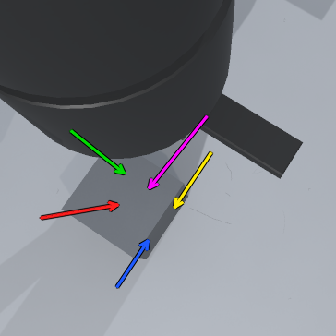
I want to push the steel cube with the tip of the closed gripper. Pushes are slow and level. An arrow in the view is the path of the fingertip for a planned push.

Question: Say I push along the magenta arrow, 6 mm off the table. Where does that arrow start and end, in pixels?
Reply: From (206, 116) to (149, 187)

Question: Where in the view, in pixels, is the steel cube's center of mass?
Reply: (130, 202)

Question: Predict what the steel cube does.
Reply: It slides along with almost no turn.
